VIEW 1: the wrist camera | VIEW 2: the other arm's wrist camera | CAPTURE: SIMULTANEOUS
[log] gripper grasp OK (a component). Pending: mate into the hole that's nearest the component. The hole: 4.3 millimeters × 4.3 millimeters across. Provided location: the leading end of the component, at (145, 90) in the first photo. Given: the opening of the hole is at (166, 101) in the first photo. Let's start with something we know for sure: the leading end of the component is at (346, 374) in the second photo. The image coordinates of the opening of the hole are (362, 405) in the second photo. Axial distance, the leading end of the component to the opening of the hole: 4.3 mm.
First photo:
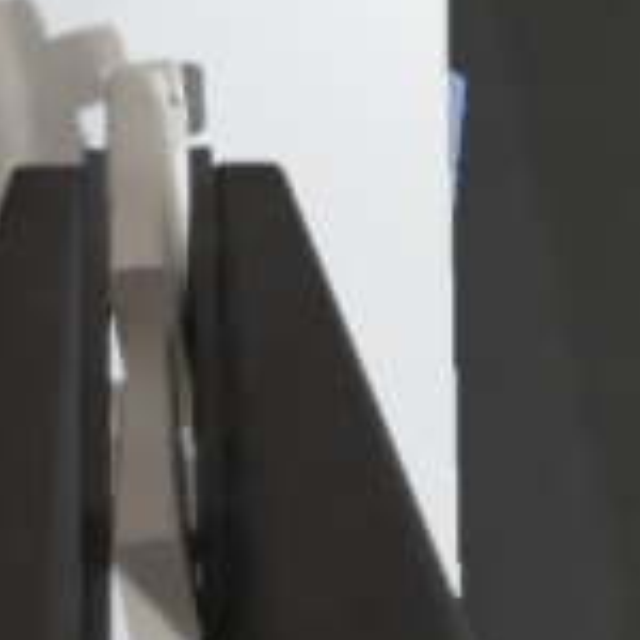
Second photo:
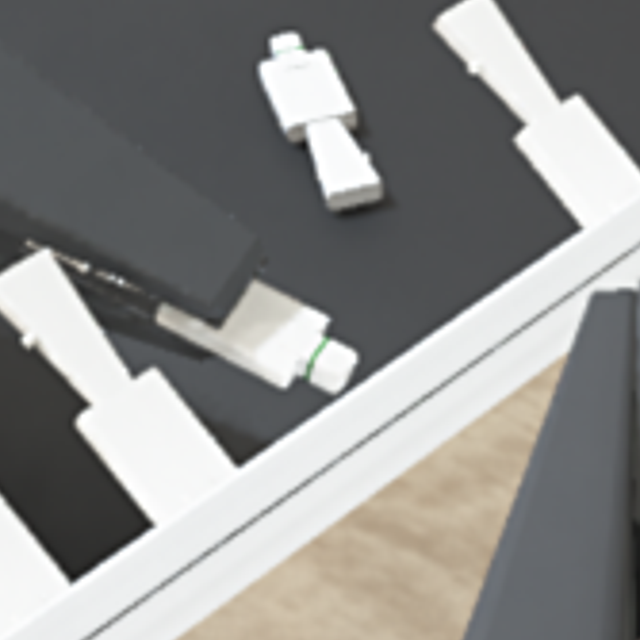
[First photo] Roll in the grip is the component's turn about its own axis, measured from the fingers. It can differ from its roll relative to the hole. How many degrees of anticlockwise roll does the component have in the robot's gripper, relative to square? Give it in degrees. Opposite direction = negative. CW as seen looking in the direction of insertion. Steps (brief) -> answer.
Across its tip, its midline runs from (108, 95) to (183, 85)
Square in the fingers, that would run from (107, 91) to (183, 90)
So it's rolled about 8° anticlockwise
Answer: 8
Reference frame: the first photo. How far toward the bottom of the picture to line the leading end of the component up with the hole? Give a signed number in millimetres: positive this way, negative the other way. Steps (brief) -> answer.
Tip at (145, 90), hole at (166, 101)
Gap along the axis ≈ 4.3 mm
Pushed straight in, it lands at (129, 71)
Its miss has a component of 32.3 px toward the top of the picture
Scale that way ≈ 17.8 px/mm
Offset = 32.3 / 17.8 = 1.8 mm
Answer: 1.8
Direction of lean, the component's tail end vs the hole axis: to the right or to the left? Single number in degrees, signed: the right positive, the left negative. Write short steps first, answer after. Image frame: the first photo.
Tip at (145, 90)
30 mm back along its center line: (154, 466)
If it were straight, that would be at (284, 255)
The difference has a component of 115.4 px to the left
At about 21.34 px/mm, that's 115.4 / 21.34 = 5.4 mm
Its tail end leans asin(5.4 / 30) = 10° that way, so its tip points to the right
Answer: -10
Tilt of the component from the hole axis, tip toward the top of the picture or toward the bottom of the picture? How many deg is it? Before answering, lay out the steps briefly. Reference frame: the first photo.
Tip at (145, 90)
30 mm back along its center line: (154, 466)
If it were straight, that would be at (284, 255)
The difference has a component of 220.9 px toward the bottom of the picture
At about 20.65 px/mm, that's 220.9 / 20.65 = 10.7 mm
Its tail end leans asin(10.7 / 30) = 21° that way, so its tip points toward the top of the picture
Answer: up, 21°
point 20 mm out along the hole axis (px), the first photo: (253, 203)
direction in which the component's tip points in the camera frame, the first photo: [-0.01, -0.65, 0.76]
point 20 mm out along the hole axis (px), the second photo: (253, 269)
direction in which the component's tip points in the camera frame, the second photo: [0.88, 0.47, 0.02]
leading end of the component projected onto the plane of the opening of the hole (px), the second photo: (369, 403)
